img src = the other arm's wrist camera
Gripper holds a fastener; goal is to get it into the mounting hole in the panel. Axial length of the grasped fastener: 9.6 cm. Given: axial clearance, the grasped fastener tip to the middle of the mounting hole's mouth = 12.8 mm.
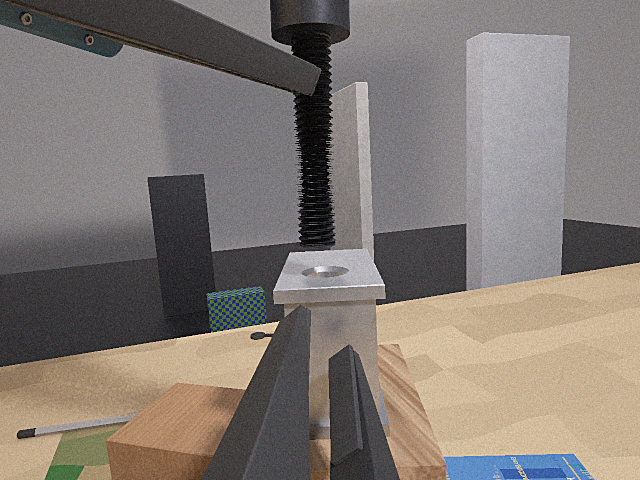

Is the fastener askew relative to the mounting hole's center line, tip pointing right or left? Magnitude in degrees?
Left, 2°

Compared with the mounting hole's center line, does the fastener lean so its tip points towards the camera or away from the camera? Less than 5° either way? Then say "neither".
neither

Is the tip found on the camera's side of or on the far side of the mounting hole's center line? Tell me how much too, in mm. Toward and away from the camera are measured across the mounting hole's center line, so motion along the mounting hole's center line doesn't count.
Camera's side, 6.6 mm

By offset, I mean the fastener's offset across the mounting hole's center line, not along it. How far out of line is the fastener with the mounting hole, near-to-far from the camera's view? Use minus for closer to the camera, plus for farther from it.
-6.6 mm

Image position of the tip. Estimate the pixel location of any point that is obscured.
[317, 245]

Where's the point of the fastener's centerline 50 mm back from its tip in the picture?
[313, 122]

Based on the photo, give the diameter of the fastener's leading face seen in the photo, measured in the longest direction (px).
34 px

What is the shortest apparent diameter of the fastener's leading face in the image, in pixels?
6 px

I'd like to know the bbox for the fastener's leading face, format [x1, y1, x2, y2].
[300, 243, 334, 248]

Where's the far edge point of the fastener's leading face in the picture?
[317, 243]

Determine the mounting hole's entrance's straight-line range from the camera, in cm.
19.0 cm

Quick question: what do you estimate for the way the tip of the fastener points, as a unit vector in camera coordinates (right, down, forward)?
[0.03, 0.99, 0.15]

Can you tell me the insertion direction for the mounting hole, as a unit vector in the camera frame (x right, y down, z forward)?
[0.06, 0.98, 0.17]

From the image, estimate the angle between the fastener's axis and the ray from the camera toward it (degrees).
80°

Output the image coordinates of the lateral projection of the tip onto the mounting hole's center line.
[323, 242]

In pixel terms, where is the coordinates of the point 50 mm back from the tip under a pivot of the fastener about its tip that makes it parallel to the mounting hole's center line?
[310, 122]

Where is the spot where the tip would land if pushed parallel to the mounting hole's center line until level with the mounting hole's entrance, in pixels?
[319, 275]

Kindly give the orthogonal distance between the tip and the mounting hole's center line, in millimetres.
7.1 mm
